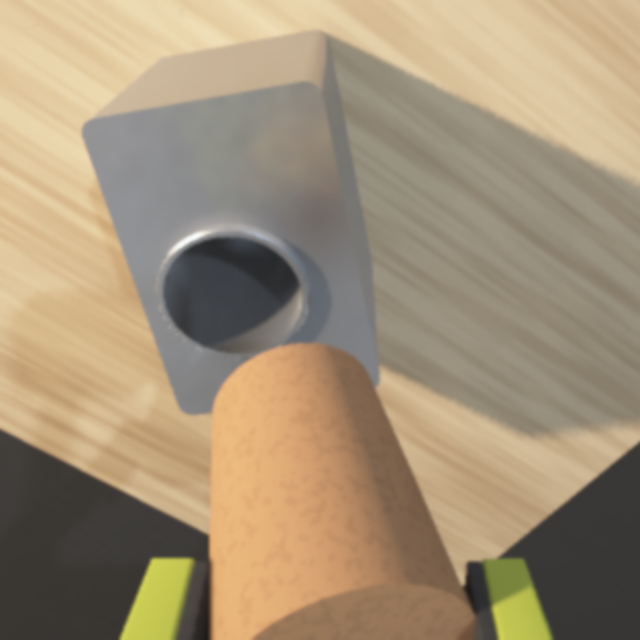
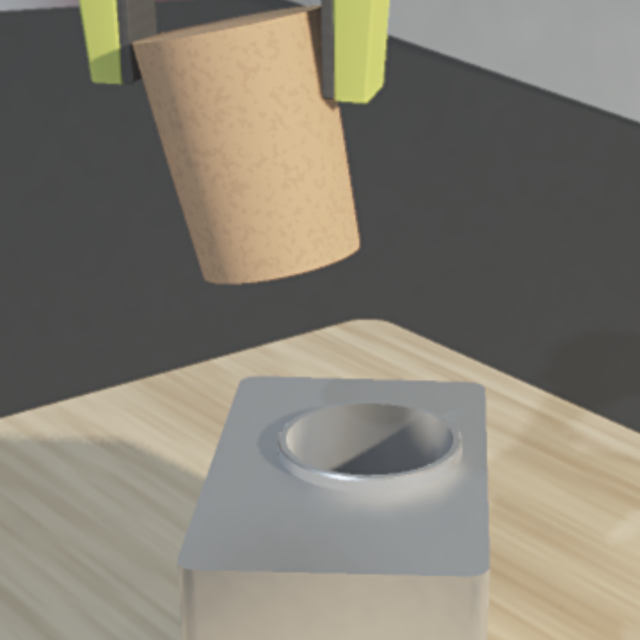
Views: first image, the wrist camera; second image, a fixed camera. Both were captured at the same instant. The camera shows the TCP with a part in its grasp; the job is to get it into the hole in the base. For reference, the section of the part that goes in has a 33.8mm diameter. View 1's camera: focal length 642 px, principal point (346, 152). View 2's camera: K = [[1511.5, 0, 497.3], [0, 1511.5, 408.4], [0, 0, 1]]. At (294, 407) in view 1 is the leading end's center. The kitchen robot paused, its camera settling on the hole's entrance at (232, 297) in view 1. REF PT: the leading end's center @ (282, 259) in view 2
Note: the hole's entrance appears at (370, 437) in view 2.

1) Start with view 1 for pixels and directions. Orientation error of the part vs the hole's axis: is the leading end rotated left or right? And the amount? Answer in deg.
Left, 13 deg
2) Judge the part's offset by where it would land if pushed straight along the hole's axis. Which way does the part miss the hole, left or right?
right
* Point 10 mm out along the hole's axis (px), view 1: (225, 322)
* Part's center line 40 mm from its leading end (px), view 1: (339, 627)
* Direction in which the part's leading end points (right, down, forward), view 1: [-0.23, -0.41, 0.88]
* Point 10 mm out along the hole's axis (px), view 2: (370, 393)
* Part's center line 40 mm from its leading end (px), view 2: (234, 55)
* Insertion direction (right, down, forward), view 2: [-0.04, 0.91, 0.41]
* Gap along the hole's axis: 36.7 mm
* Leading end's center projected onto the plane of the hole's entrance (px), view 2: (285, 428)
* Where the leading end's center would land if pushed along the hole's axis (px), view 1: (305, 297)
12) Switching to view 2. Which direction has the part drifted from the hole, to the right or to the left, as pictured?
It has drifted to the left.
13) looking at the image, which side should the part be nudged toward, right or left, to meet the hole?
right
